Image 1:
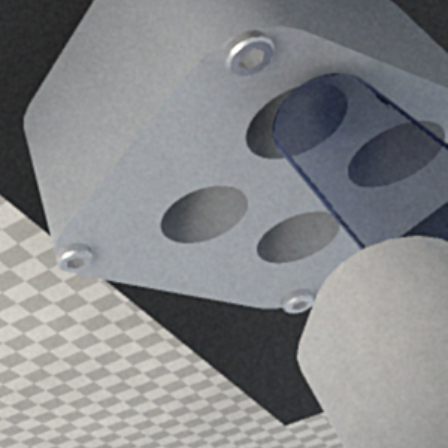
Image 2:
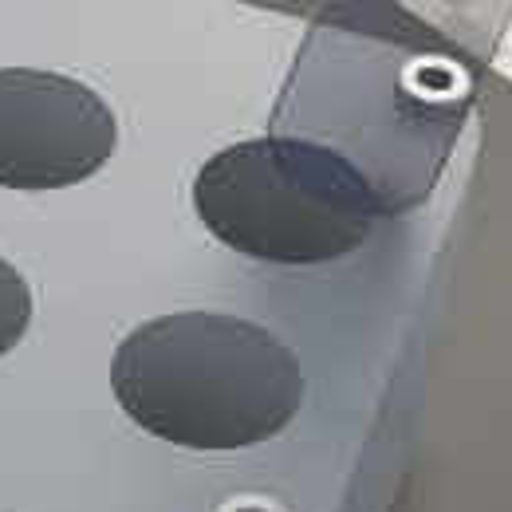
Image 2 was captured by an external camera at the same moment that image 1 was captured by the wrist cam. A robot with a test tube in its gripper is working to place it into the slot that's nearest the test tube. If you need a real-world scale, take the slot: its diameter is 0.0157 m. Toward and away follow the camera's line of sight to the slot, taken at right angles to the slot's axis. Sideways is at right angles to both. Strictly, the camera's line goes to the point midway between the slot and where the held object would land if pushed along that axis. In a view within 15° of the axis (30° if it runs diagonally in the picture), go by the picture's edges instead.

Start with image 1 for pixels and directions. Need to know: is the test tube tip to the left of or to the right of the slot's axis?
Right

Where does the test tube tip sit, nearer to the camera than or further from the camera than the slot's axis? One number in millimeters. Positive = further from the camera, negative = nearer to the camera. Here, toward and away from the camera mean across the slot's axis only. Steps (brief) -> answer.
Image 1: leading end at [321, 117], slot at [296, 123]
Image 2: leading end at [344, 166], slot at [285, 199]
Let g be the gap along the axis, d the offset away from image 1's camera, and s the offset to the right in image 1
s ≈ 3.3 mm
In image 1 it looks 1.1 mm out along the axis: 0.78 g + 0.62 d - 0.01 s = 1.1
In image 2 it looks 3.4 mm out along the axis: 0.75 g - 0.55 d - 0.37 s = 3.4
Solving: g = 3.9 mm, d = -3.1 mm
Answer: -3.1

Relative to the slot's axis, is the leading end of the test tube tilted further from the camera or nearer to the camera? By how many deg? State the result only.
Further, 15 deg
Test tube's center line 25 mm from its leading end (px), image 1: [420, 213]
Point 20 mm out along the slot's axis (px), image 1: [362, 219]
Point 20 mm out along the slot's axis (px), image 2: [316, 10]
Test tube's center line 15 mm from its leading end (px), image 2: [412, 16]
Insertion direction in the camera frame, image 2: [-0.07, 0.60, 0.80]
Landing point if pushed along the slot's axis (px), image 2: [338, 202]
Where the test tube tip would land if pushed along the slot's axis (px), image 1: [309, 100]

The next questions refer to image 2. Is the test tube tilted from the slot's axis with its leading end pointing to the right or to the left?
Left

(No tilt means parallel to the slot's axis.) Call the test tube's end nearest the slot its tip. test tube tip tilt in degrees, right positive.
-13
